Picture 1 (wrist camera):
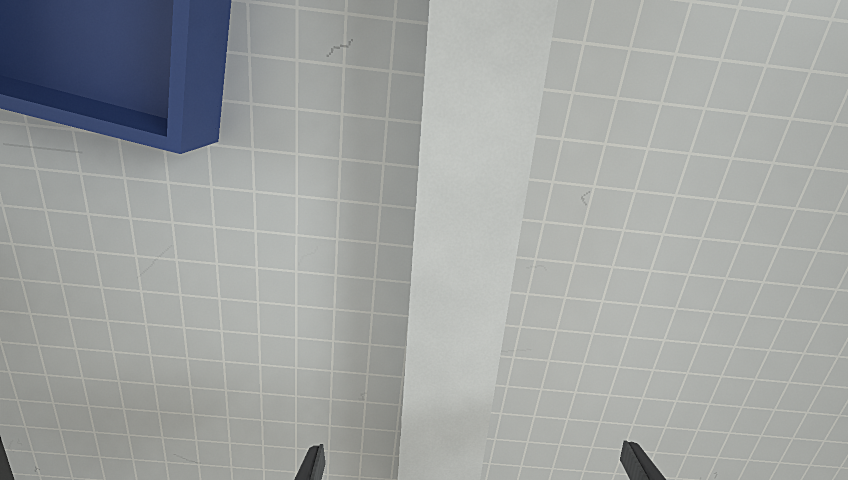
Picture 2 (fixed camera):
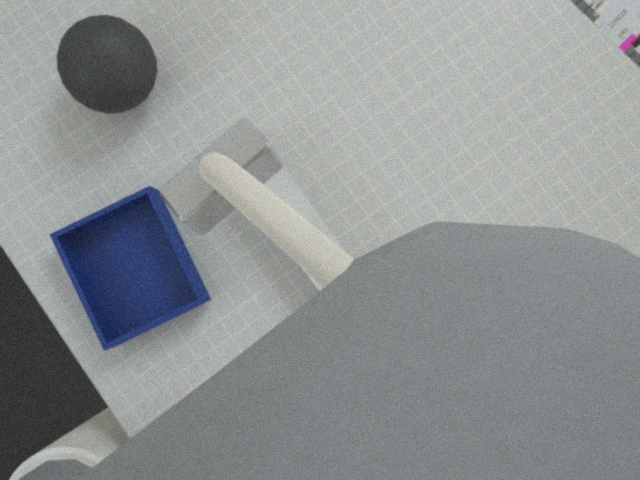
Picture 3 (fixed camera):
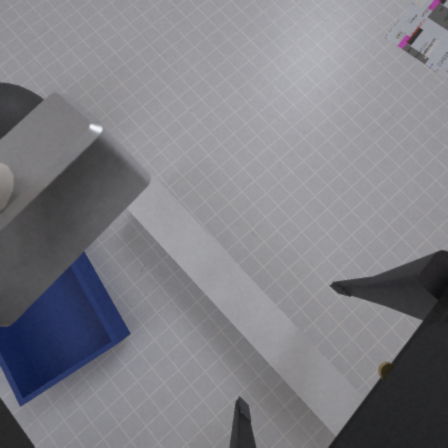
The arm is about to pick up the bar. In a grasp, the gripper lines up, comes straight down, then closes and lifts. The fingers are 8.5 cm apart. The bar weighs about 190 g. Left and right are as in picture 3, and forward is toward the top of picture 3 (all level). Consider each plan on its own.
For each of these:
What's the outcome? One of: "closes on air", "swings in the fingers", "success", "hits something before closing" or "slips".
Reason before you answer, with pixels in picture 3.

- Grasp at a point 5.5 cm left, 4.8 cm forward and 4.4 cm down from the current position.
Open fingertips: (167, 304) and (239, 223)
Their height above the table: 1.2 cm
Way in: clear.
The fingers overlap it by 1.7 cm from their tips.
Width at the pads: 3.1 cm
Once gripped, the pads press on it head-on.
Weight: about 190 g
Center of mass: (241, 299), 4.0 cm horizontally from the middle of where it's gripped
The pads can hold that.
Answer: success

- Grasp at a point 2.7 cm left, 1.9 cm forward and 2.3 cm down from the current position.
Open fingertips: (201, 353) and (281, 259)
Their height above the table: 3.3 cm
Way in: clear.
Between the pads: nothing. They close 0.4 cm short of it.
Answer: closes on air

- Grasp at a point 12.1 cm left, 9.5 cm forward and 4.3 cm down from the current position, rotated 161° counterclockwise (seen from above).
Open fingertips: (77, 230) and (171, 181)
Their height above the table: 1.3 cm
Way in: clear.
The fingers overlap it by 1.6 cm from their tips.
They meet a corner or a slope.
That's too steep for friction to hold.
Answer: slips

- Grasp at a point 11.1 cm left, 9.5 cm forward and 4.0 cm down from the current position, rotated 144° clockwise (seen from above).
Open fingertips: (128, 257) and (143, 154)
Their height above the table: 1.6 cm
Way in: clear.
The fingers overlap it by 1.3 cm from their tips.
They meet a corner or a slope.
That's too steep for friction to hold.
Answer: slips

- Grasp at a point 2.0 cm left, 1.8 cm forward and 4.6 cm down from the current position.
Open fingertips: (213, 344) and (284, 261)
Their height above the table: 1.0 cm
Way in: clear.
The fingers overlap it by 1.9 cm from their tips.
Width at the pads: 3.1 cm
Once gripped, the pads press on it head-on.
Weight: about 190 g
Center of mass: (241, 299), 0.7 cm horizontally from the middle of where it's gripped
The pads can hold that.
Answer: success

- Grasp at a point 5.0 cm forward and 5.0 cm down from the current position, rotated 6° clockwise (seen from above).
Open fingertips: (234, 296) and (309, 226)
Their height above the table: 0.5 cm
Way in: a finger hits the bar at (238, 304).
Answer: hits something before closing
